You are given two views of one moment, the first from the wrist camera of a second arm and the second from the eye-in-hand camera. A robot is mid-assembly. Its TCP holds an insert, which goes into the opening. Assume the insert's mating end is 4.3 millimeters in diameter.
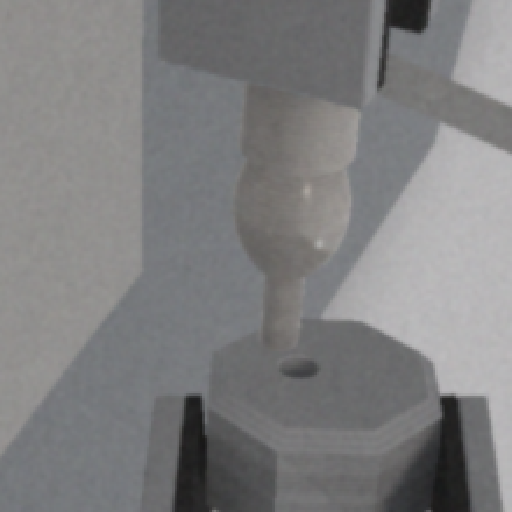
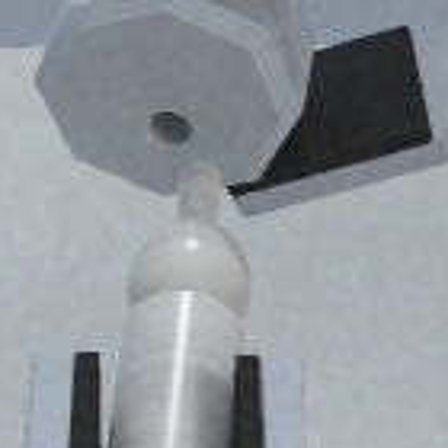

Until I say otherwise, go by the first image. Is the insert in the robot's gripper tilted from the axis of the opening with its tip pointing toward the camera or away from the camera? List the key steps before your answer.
Tip at (278, 340)
20 mm back along its center line: (293, 183)
If it were straight, that would be at (288, 173)
The difference has a component of 8.3 px toward the camera
At about 4.03 px/mm, that's 8.3 / 4.03 = 2.1 mm
Its tail end leans asin(2.1 / 20) = 6° that way, so its tip points away from the camera
Answer: away

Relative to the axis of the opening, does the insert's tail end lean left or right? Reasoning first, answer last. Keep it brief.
Tip at (278, 340)
20 mm back along its center line: (293, 183)
If it were straight, that would be at (288, 173)
The difference has a component of 5.6 px right
At about 9.87 px/mm, that's 5.6 / 9.87 = 0.6 mm
Its tail end leans asin(0.6 / 20) = 2° that way, so its tip points left
Answer: right

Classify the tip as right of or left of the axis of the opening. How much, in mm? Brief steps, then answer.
Tip at (278, 340), opening at (298, 366)
Gap along the axis ≈ 5.7 mm
Pushed straight in, it lands at (276, 383)
Its miss has a component of 21.4 px left
Scale that way ≈ 8.77 px/mm
Offset = 21.4 / 8.77 = 2.4 mm
Answer: 2.4 mm left

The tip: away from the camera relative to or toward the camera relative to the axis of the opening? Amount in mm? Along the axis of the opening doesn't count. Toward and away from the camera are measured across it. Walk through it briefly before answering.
The first image: tip at (278, 340), opening at (298, 366)
The second image: tip at (201, 177), opening at (169, 130)
Let g be the gap along the axis, d the offset away from the first image's camera, and s the offset to the right in the first image
s ≈ -2.4 mm
In the first image it looks 2.7 mm out along the axis: 0.84 g + 0.55 d + 0.01 s = 2.7
In the second image it looks 4.5 mm across the axis (right is positive): -0.86 d - 0.51 s = 4.5
Solving: g = 5.7 mm, d = -3.8 mm
Answer: 3.8 mm toward
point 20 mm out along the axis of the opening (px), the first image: (309, 209)
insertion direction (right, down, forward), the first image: [-0.08, 0.84, 0.53]
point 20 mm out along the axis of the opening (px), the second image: (134, 259)
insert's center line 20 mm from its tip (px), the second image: (186, 307)
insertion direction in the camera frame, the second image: [0.15, -0.71, 0.69]
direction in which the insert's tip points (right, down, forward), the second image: [0.06, -0.67, 0.74]
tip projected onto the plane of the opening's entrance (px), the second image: (209, 143)

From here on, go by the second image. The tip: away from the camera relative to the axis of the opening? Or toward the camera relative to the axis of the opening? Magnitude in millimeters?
0.3 mm away
